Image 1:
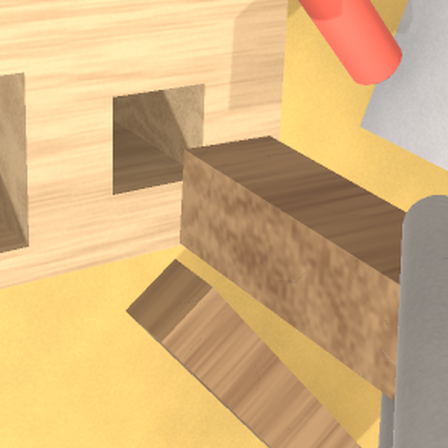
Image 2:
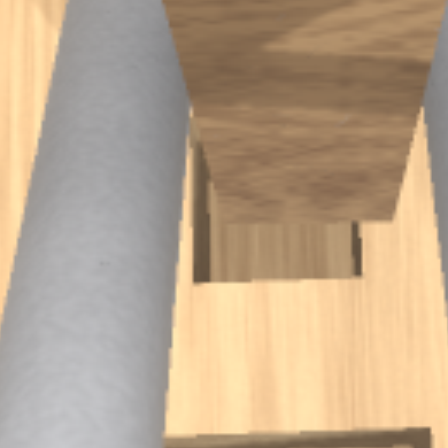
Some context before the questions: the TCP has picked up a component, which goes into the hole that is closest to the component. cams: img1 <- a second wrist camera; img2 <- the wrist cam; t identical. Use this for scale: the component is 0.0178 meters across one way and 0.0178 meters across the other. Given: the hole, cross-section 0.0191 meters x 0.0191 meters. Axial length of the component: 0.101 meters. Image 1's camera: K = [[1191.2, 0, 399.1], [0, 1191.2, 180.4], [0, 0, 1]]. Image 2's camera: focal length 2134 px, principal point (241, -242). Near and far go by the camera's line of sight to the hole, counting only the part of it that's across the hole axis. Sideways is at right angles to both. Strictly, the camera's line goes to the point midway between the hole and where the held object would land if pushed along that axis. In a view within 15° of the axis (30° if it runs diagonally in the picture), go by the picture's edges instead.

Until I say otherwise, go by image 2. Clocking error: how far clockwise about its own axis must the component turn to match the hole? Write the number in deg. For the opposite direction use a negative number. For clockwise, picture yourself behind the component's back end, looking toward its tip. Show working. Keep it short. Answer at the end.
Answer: Across its tip, its midline runs from (224, 140) to (390, 138)
Matched to the hole, that would run from (224, 142) to (390, 136)
So it's rolled about 1° clockwise
Answer: -1

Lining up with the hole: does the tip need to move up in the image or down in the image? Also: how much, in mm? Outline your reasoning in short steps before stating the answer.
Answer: Tip at (307, 139), hole at (275, 195)
Gap along the axis ≈ 18.2 mm
Pushed straight in, it lands at (307, 167)
Its miss has a component of 27.5 px up in the image
Scale that way ≈ 8.79 px/mm
Offset = 27.5 / 8.79 = 3.1 mm
Answer: 3.1 mm down

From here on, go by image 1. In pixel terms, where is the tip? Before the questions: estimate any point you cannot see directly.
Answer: (225, 188)

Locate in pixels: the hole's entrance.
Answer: (159, 138)

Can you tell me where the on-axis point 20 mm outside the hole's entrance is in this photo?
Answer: (217, 175)

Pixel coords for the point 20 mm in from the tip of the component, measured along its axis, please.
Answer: (290, 230)

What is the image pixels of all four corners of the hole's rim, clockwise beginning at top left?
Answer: (112, 97), (205, 83), (201, 176), (112, 195)

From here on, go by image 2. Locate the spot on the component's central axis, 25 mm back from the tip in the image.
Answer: (306, 92)

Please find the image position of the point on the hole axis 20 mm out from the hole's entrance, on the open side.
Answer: (271, 165)

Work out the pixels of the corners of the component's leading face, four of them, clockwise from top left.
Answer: (223, 58), (387, 56), (393, 222), (224, 224)

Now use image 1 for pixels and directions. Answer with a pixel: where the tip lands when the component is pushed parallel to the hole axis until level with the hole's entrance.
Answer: (172, 155)
